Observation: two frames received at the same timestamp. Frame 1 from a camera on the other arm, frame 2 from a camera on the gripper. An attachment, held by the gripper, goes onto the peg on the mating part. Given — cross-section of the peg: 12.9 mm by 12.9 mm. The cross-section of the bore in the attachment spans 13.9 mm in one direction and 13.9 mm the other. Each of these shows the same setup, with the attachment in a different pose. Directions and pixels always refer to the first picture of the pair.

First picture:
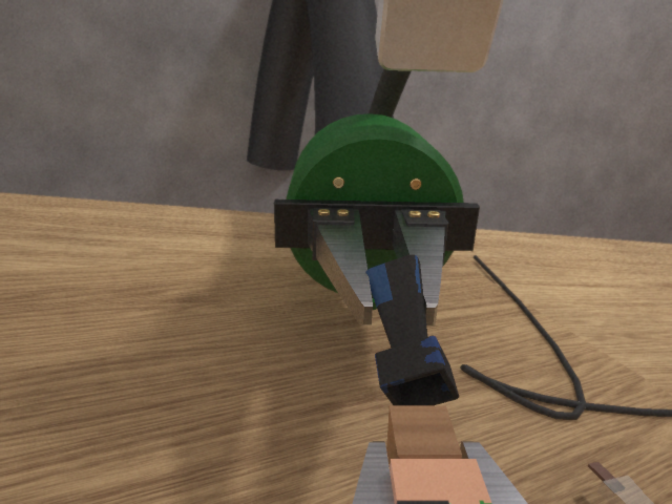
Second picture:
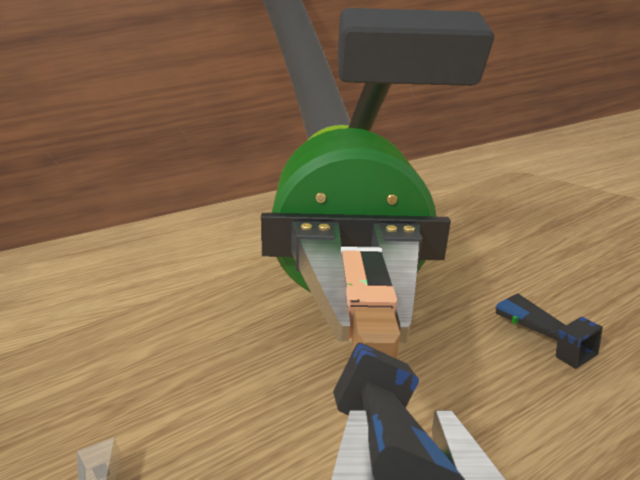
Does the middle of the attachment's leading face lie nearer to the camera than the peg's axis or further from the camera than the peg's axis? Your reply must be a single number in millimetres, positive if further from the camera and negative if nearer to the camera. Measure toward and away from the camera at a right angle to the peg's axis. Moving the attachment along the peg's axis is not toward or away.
+1.3

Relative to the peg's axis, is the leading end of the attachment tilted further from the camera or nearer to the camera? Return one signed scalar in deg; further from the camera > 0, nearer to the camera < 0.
+20

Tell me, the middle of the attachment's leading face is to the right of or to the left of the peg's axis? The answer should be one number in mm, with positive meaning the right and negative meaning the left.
+3.2

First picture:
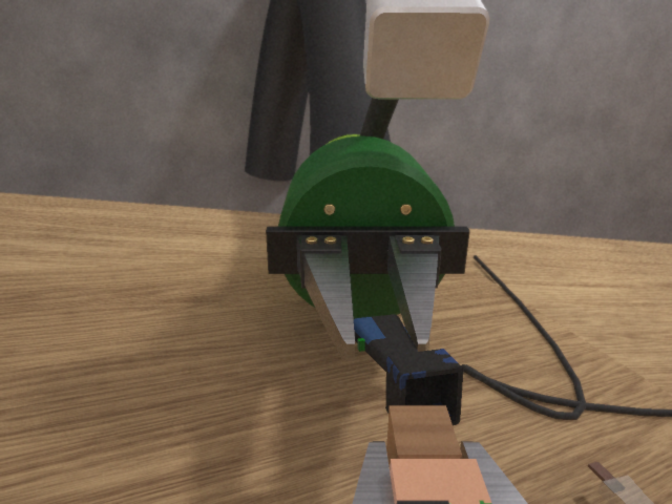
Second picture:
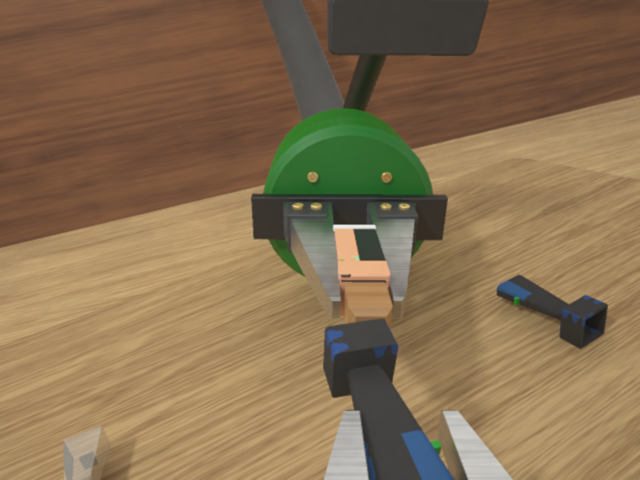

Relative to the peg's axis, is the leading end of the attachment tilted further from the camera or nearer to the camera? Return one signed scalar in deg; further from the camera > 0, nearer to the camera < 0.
-4

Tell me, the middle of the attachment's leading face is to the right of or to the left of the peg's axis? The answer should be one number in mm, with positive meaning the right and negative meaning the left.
+5.3

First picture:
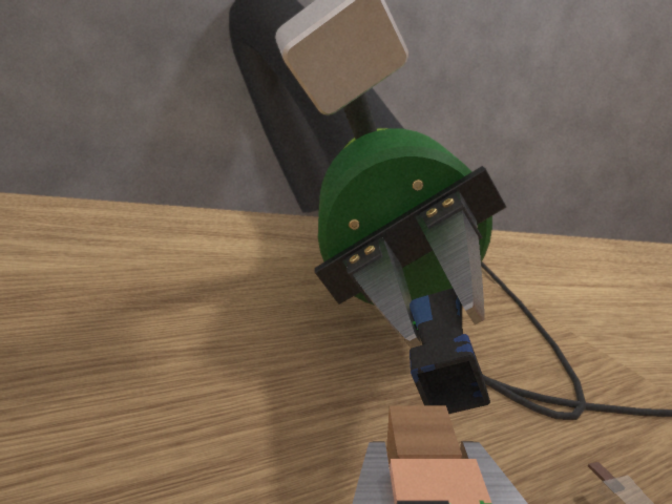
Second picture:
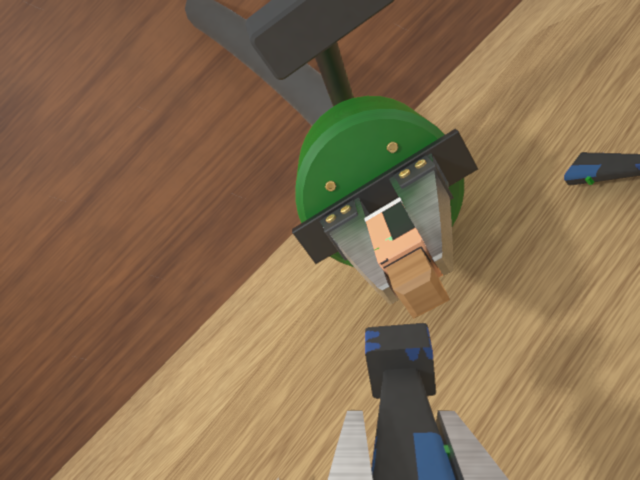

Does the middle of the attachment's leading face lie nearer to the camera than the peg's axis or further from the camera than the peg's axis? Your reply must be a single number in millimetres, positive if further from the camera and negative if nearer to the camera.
+5.1

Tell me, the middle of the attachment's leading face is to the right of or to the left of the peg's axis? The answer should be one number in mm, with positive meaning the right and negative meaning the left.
+11.1

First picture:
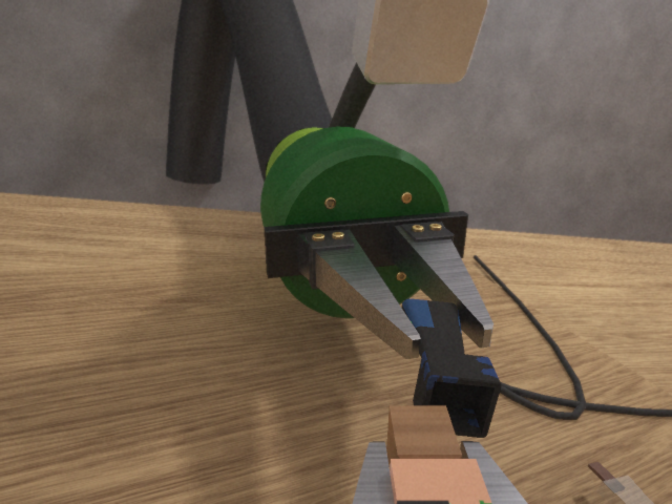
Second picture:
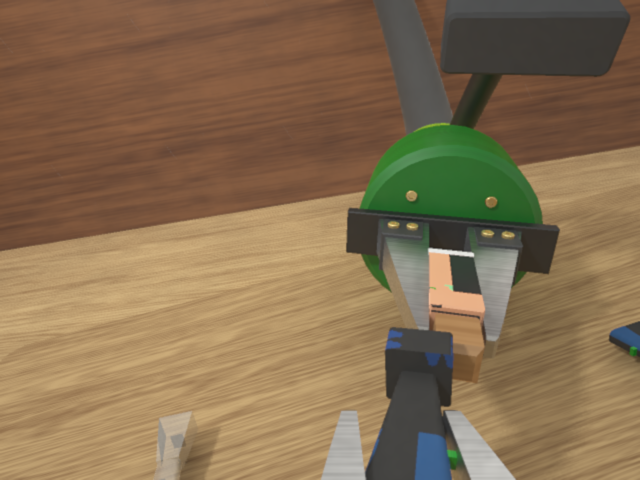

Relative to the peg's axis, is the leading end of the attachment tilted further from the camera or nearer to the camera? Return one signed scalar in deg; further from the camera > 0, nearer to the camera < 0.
-1

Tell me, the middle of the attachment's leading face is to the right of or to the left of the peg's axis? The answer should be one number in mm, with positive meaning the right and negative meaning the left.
+10.9

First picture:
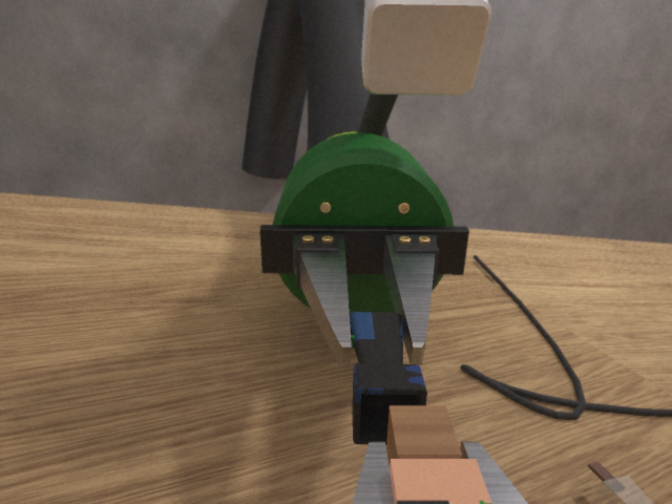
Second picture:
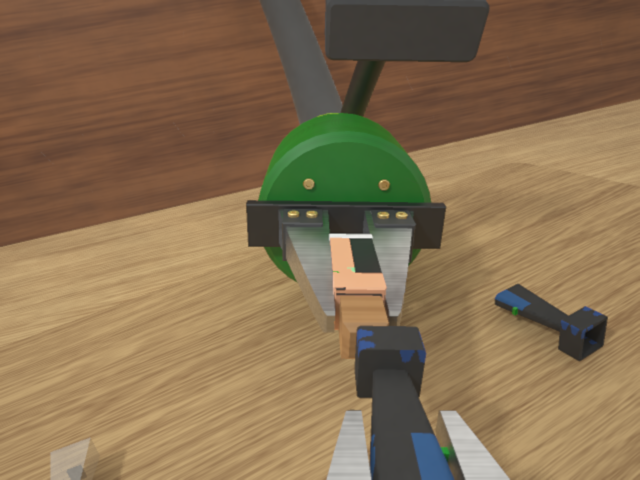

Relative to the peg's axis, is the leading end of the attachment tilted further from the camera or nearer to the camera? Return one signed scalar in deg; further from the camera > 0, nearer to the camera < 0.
-2

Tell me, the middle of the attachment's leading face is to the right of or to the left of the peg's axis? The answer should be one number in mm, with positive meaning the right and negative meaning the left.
-5.6
